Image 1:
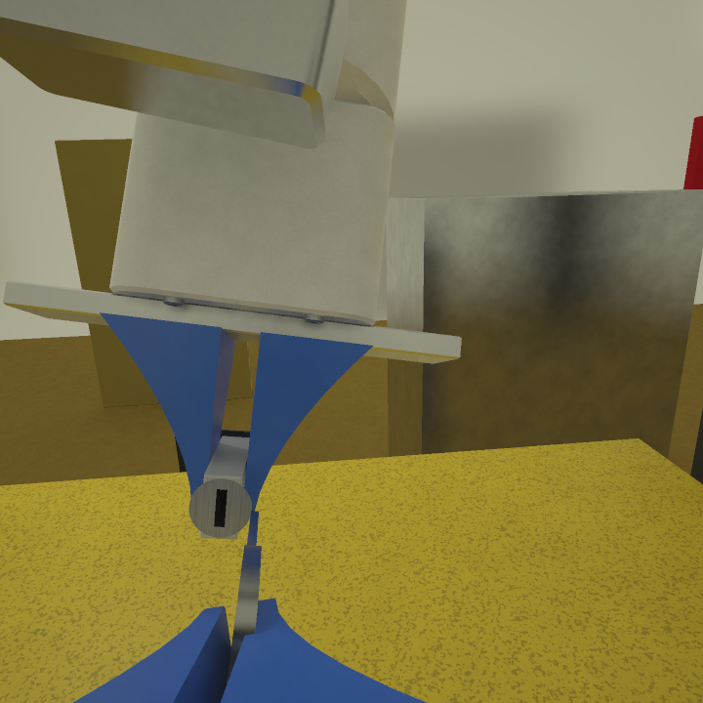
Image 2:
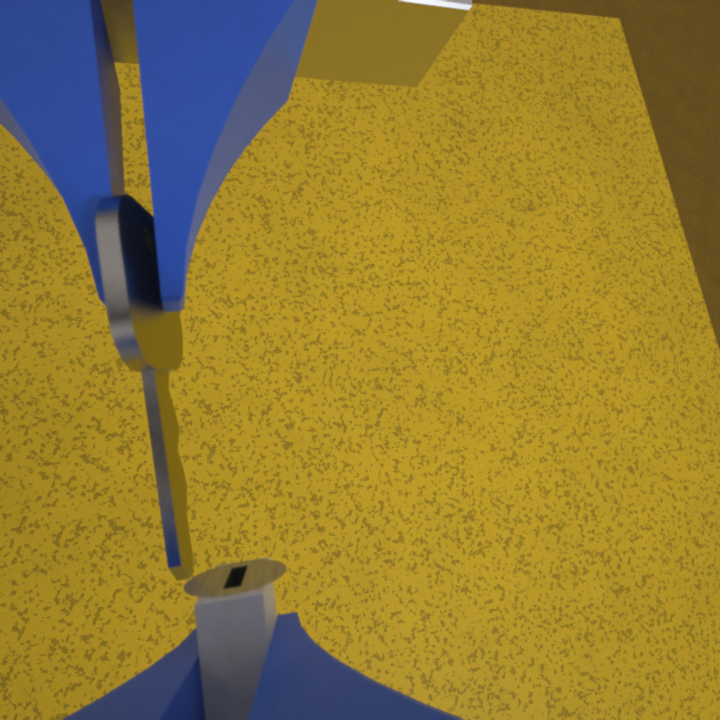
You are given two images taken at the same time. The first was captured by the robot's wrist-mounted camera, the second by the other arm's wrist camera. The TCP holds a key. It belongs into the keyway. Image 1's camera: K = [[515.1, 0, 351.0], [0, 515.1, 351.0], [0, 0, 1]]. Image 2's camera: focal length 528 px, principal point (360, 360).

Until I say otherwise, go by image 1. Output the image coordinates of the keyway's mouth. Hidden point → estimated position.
(220, 508)
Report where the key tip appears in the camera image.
(253, 523)
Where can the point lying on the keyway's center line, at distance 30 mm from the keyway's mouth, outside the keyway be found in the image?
(197, 579)
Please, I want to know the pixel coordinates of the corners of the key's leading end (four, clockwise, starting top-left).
(250, 517), (257, 518), (256, 528), (248, 528)
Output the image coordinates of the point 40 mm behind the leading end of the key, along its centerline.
(242, 626)
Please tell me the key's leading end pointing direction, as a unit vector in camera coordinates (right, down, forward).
[-0.15, -0.09, 0.98]
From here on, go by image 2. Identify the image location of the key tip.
(185, 576)
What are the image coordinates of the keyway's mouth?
(236, 576)
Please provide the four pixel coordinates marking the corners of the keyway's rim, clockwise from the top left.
(231, 568), (248, 565), (241, 586), (222, 589)
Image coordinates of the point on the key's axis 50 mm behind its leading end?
(140, 249)
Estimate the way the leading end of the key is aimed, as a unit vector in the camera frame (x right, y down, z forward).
[0.15, 0.99, -0.02]
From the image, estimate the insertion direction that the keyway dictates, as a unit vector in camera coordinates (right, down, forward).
[0.12, 0.99, -0.06]
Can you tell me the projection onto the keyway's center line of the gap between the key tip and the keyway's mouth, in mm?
0.2 mm
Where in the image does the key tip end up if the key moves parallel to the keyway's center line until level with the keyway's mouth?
(185, 577)
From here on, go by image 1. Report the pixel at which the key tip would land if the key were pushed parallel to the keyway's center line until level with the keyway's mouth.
(253, 523)
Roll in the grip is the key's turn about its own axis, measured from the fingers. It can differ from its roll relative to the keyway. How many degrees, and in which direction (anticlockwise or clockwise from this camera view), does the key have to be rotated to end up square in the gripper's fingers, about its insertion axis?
14°, anticlockwise
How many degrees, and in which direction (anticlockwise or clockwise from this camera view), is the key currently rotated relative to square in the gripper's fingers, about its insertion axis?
14°, clockwise
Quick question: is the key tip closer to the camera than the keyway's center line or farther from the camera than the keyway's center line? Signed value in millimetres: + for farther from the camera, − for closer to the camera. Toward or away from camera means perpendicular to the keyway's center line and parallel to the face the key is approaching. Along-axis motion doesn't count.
2.1
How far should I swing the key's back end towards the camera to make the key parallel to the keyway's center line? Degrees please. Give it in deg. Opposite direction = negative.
-2
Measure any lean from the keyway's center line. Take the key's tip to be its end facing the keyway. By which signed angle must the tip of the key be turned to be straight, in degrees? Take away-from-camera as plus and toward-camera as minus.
-2°
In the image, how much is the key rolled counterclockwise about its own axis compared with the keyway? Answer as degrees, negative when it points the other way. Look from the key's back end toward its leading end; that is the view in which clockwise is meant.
-2
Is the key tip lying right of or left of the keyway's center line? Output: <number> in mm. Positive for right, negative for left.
8.3
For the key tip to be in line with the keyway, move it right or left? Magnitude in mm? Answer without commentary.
Left, 8.3 mm
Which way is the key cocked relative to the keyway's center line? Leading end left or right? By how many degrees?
Left, 1 deg
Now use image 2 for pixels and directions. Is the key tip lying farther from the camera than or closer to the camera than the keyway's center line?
Farther
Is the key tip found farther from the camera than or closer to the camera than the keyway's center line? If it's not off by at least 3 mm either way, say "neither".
Farther
